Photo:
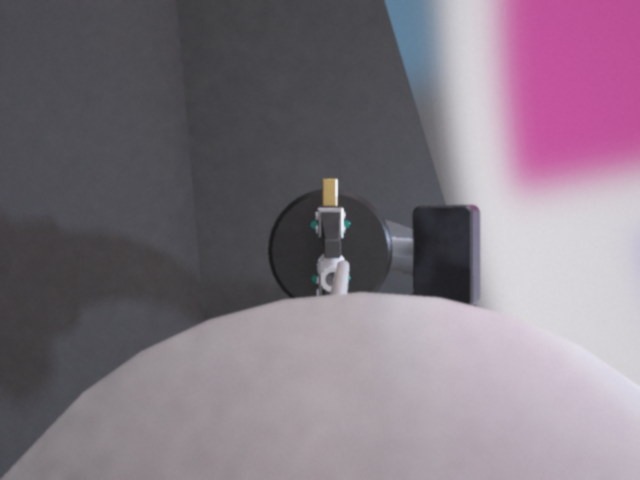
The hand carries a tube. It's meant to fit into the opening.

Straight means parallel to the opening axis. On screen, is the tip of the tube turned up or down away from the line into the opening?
up

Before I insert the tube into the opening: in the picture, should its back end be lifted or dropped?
Lifted

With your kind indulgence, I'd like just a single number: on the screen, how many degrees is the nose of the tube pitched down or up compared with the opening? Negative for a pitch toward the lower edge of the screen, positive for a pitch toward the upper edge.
+2°

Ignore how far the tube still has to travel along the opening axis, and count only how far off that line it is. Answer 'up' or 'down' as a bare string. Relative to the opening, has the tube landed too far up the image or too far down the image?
up

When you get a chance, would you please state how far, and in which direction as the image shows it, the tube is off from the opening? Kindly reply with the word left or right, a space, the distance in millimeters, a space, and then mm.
right 4 mm

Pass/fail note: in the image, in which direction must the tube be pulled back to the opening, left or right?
Left

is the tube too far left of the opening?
no

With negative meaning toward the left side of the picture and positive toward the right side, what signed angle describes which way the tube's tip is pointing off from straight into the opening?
+4°
